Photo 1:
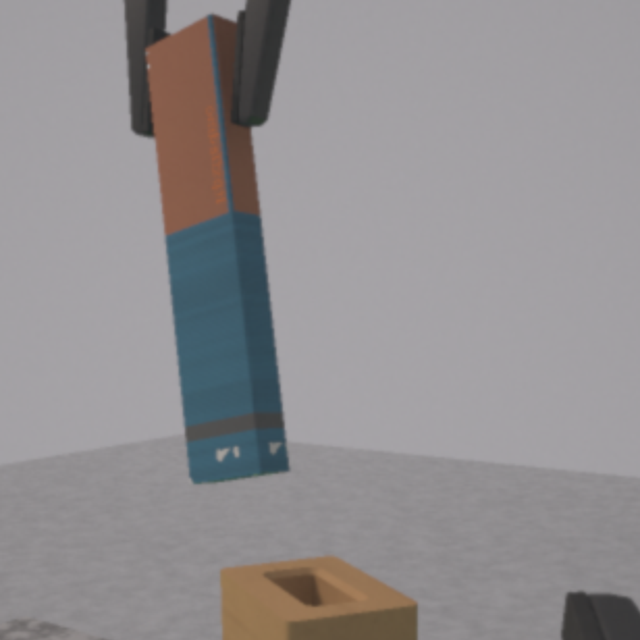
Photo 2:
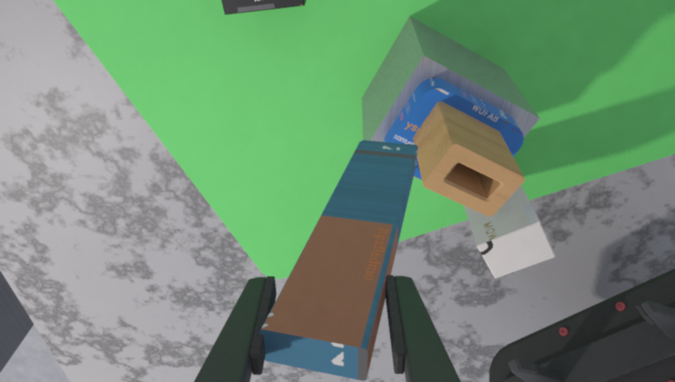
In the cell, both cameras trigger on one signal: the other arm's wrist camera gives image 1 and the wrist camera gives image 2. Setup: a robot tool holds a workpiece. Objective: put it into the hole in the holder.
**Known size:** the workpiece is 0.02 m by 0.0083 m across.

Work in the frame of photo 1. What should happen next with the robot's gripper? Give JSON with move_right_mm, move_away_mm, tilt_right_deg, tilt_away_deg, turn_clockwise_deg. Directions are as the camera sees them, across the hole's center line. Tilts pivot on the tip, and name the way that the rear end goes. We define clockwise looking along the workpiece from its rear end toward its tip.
{"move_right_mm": 12.6, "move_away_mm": -37.6, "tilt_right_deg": 5, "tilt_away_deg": -13, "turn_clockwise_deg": 28}
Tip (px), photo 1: (239, 477)
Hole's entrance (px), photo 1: (313, 585)
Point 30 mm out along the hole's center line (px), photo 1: (309, 401)
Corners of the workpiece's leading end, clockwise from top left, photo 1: (188, 484), (262, 472), (291, 471), (218, 482)
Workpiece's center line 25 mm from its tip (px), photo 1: (225, 351)
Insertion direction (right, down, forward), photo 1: [0.02, 0.99, 0.10]
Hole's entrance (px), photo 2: (473, 182)
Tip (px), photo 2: (387, 153)
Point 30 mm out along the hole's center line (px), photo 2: (492, 232)
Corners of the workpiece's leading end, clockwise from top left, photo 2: (359, 139), (418, 144), (416, 167), (359, 161)
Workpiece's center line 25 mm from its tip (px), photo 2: (375, 187)
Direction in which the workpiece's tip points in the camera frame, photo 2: [0.24, -0.47, 0.85]
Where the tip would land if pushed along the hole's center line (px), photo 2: (386, 137)
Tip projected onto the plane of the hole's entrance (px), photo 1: (240, 534)
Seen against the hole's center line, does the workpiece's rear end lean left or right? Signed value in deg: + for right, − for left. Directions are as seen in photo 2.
-10
